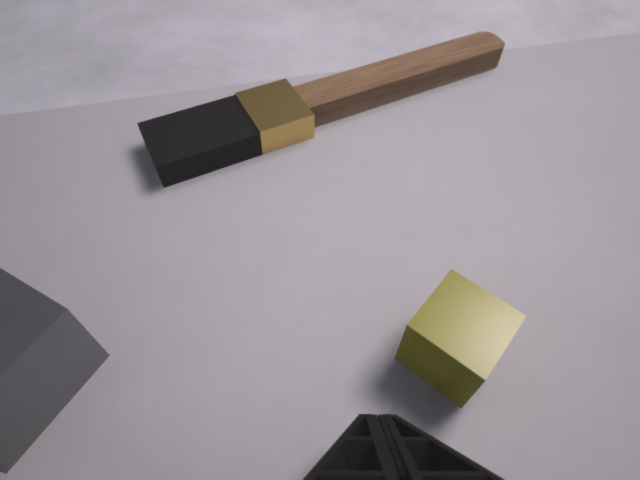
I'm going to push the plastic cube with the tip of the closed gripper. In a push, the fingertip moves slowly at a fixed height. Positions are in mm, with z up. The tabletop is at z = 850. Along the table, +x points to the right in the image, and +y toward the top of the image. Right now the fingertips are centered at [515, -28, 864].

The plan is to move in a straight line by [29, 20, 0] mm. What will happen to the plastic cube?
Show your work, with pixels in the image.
The push goes from [377, 435] to [470, 364].
In the image, it goes mostly right.
The center of mass is at [456, 338].
The push's line passes below the center of mass.
Pushing right, below the center of mass, turns it counterclockwise.
Answer: It slides, and turns counterclockwise by about 35° (seen from above).

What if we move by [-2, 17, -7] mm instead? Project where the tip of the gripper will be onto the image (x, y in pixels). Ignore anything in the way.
[363, 381]

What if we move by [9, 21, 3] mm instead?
[403, 356]
